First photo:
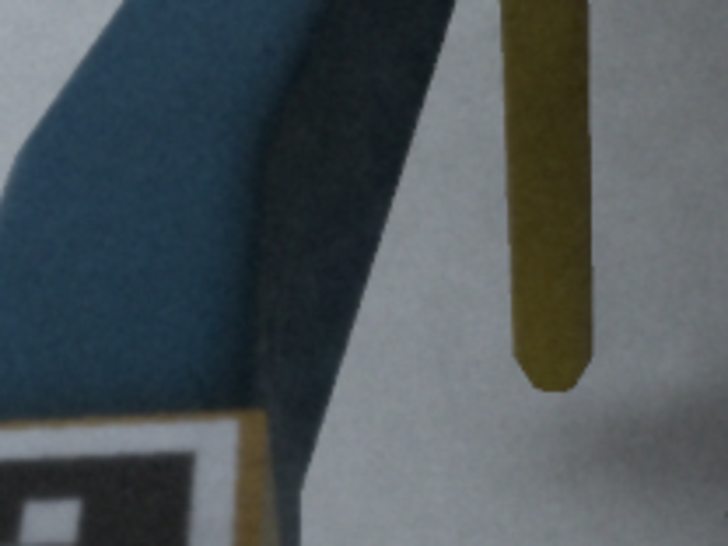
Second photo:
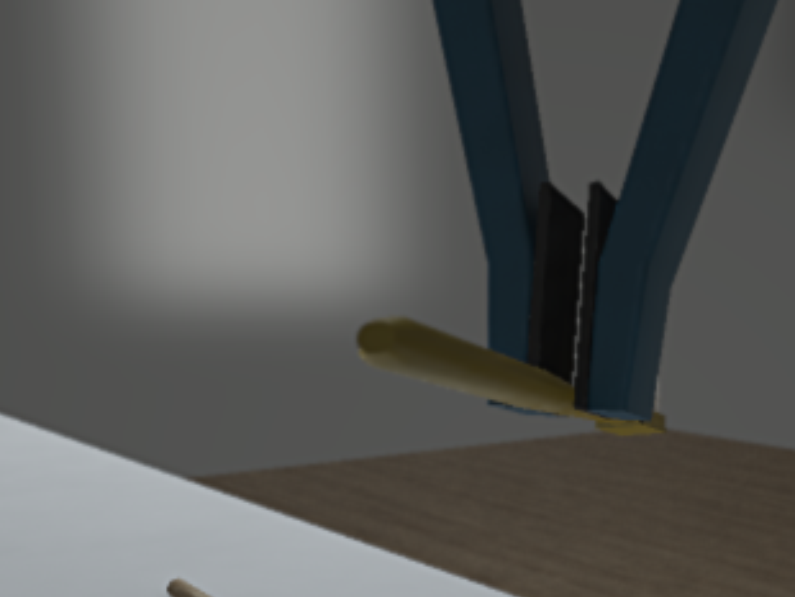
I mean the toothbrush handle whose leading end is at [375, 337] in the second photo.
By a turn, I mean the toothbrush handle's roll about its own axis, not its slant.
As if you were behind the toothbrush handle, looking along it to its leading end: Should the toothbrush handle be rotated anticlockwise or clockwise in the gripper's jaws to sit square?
Anticlockwise
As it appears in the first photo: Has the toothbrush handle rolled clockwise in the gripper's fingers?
Yes
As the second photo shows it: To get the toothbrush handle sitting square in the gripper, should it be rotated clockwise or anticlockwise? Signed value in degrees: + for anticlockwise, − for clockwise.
-7
